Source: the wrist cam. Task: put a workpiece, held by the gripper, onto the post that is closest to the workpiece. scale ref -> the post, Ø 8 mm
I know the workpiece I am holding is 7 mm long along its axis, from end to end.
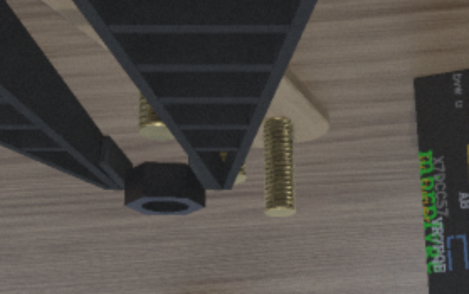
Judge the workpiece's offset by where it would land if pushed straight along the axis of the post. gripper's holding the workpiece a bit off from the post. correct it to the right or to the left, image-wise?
to the left
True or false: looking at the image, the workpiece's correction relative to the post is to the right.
False
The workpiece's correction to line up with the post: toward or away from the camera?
Toward
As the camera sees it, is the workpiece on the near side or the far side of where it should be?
the far side
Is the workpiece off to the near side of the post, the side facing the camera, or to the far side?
far
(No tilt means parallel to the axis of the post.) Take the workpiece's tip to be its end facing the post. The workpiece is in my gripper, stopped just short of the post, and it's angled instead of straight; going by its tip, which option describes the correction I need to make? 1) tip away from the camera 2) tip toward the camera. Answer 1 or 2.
1
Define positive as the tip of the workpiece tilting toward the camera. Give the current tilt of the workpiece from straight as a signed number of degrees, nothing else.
2
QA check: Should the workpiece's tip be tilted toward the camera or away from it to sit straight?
The tip should be tilted 2° away from the camera.
